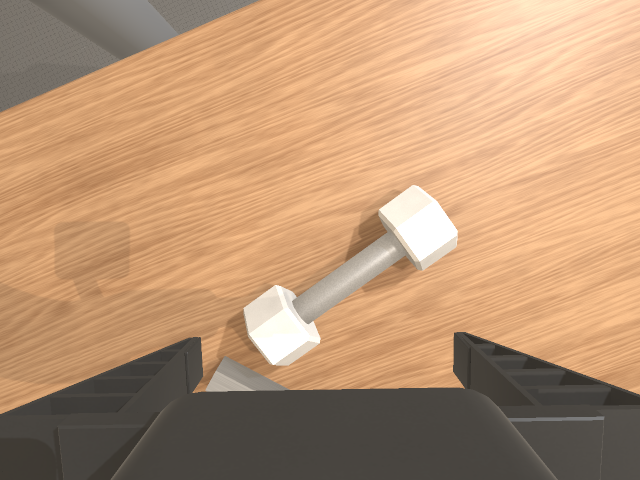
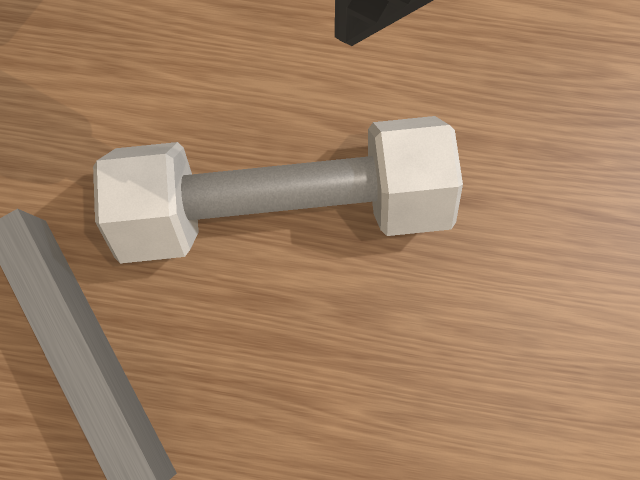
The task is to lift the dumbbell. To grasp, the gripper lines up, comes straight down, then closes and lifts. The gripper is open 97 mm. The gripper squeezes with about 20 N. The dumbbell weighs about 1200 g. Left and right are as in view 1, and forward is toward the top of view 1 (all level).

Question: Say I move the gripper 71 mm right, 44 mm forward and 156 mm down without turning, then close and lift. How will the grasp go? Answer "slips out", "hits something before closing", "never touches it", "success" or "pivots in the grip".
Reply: slips out

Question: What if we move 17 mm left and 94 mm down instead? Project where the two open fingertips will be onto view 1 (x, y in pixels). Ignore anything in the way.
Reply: [221, 294] and [377, 291]

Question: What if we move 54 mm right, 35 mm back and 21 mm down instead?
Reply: [338, 413] and [555, 409]

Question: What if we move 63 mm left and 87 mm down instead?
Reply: [141, 297] and [301, 294]

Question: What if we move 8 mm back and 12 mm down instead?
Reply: [211, 363] and [442, 359]
